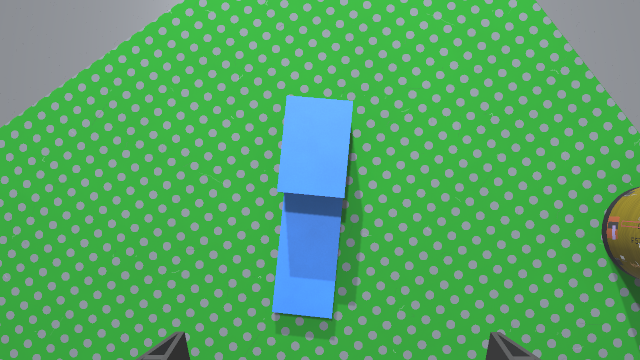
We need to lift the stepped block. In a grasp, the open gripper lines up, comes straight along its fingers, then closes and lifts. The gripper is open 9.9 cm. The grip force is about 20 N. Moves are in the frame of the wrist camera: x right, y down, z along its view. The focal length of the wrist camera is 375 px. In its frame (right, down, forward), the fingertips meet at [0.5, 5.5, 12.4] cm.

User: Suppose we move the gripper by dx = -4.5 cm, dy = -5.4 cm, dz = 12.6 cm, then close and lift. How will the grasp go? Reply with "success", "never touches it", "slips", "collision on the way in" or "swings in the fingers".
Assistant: collision on the way in
